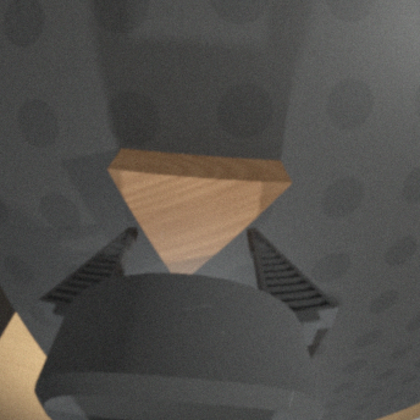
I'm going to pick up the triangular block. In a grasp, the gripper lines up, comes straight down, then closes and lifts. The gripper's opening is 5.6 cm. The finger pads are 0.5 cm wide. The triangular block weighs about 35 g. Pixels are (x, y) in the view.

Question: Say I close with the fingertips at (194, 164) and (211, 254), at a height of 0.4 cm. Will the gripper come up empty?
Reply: Yes
